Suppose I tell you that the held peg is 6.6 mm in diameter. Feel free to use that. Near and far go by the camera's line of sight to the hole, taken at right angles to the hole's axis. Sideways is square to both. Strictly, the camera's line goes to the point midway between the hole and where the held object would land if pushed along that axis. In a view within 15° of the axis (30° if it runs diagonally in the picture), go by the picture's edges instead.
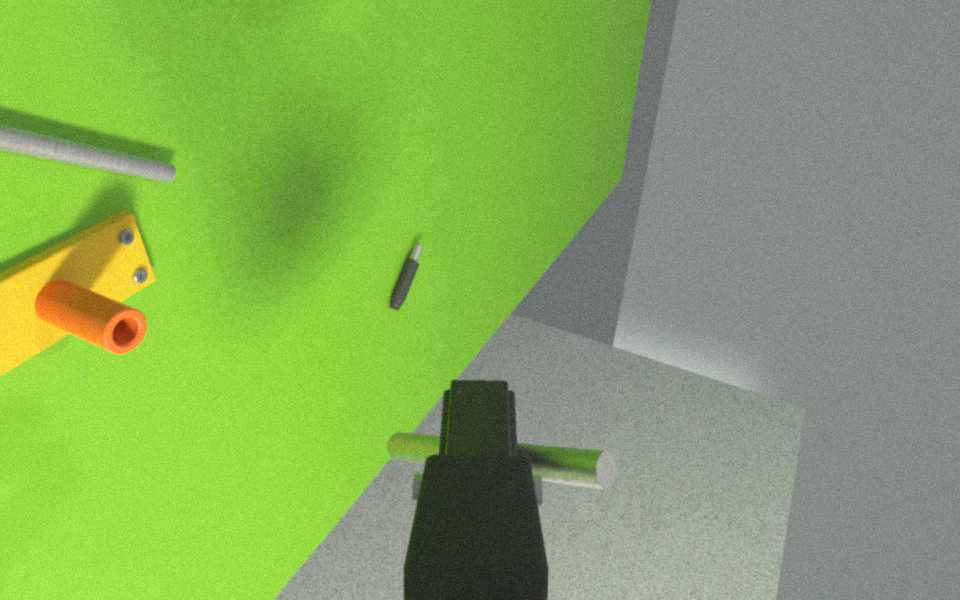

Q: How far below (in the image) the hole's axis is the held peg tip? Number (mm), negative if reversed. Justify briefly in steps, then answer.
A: Tip at (398, 446), hole at (127, 331)
Gap along the axis ≈ 90.4 mm
Pushed straight in, it lands at (128, 329)
Its miss has a component of 2.5 px up in the image
Scale that way ≈ 3.67 px/mm
Offset = 2.5 / 3.67 = 0.7 mm
Answer: -0.7
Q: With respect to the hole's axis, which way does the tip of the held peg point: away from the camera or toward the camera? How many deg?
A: 27° away
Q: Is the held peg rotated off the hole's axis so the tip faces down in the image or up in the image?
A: down
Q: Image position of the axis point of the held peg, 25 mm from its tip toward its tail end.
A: (477, 455)
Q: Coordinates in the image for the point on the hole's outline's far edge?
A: (137, 336)
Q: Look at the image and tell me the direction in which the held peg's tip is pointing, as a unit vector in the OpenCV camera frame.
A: [-0.74, 0.07, 0.67]
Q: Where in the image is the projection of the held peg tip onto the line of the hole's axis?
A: (396, 449)
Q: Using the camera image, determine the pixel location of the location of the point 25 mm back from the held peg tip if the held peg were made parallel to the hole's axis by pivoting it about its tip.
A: (494, 488)
